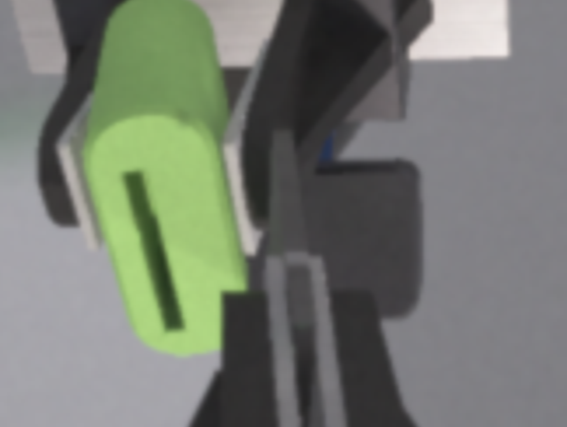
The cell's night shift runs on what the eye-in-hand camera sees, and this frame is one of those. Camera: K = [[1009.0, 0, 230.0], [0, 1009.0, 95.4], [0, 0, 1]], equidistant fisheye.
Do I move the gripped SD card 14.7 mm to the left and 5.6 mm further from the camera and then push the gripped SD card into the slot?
Not yet. Roll the gripped SD card 10° anticlockwise, as seen from its back end. Then make that move, and push it straight in.
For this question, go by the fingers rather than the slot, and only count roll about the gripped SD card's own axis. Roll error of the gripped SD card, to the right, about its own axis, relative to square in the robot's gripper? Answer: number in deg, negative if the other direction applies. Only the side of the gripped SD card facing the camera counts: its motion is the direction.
0
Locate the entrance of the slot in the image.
(155, 256)
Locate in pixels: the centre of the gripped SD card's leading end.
(278, 217)
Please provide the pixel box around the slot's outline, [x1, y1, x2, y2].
[122, 170, 185, 332]
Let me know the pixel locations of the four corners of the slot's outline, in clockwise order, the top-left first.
(122, 173), (145, 170), (185, 329), (164, 332)
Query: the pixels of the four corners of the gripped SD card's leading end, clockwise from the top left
(272, 129), (291, 129), (283, 295), (266, 295)
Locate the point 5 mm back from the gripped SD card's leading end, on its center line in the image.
(281, 243)
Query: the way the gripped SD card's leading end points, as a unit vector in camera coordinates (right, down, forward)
[-0.02, -0.49, 0.87]
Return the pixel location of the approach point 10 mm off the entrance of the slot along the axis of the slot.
(152, 310)
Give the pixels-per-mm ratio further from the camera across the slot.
6.5
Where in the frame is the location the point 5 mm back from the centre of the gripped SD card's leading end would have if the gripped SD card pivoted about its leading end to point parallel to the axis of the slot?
(281, 243)
